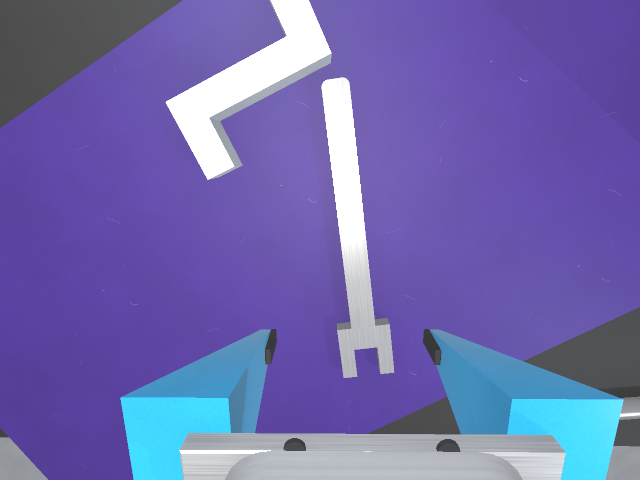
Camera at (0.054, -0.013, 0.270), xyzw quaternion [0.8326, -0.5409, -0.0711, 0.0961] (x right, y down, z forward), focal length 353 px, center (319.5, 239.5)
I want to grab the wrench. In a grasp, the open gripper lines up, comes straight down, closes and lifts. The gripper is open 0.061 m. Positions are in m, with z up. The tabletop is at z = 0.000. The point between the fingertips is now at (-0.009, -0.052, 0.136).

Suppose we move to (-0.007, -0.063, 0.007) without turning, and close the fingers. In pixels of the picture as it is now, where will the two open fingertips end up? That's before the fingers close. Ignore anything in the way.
(312, 254) and (391, 254)

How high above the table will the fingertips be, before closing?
0.007 m

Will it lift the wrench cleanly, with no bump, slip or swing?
Yes.
